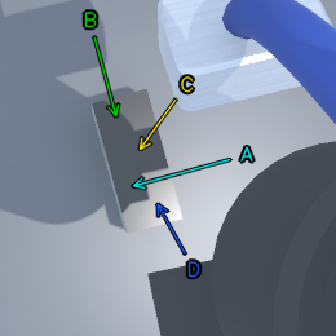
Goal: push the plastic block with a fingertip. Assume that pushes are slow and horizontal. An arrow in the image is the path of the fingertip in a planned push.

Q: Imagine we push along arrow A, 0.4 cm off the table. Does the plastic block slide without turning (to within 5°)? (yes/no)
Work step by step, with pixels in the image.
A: The push goes from [230, 159] to [133, 185].
In the image, it goes mostly left.
The center of mass is at [134, 161].
The push's line passes below the center of mass.
Pushing left, below the center of mass, turns it clockwise.
Answer: no
